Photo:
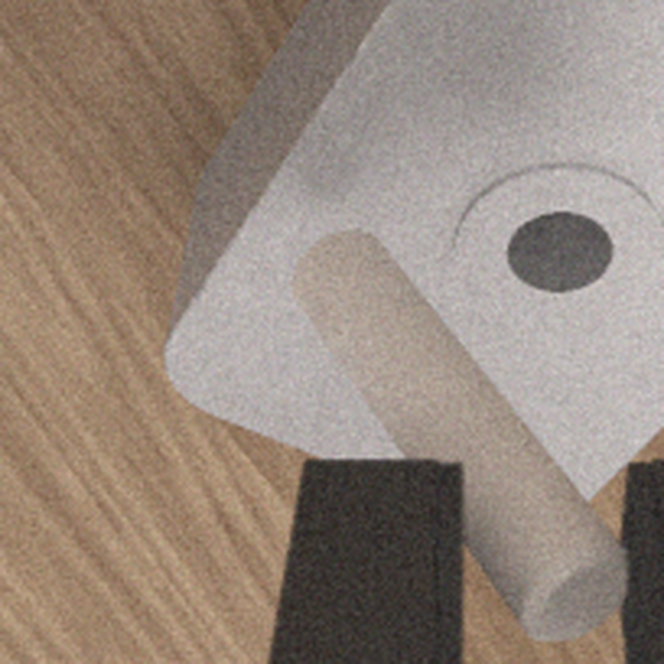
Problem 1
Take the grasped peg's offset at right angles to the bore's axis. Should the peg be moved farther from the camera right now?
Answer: Yes
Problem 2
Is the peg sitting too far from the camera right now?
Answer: No
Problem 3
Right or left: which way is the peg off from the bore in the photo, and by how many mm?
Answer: Left, 21.0 mm
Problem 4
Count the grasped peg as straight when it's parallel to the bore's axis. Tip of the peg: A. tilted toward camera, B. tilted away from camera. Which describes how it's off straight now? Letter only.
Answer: B
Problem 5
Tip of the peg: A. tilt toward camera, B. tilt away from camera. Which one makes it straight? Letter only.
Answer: A
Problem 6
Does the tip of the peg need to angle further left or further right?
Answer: Further right
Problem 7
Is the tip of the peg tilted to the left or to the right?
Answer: The tip is tilted to the left.
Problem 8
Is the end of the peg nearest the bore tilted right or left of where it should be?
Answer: left
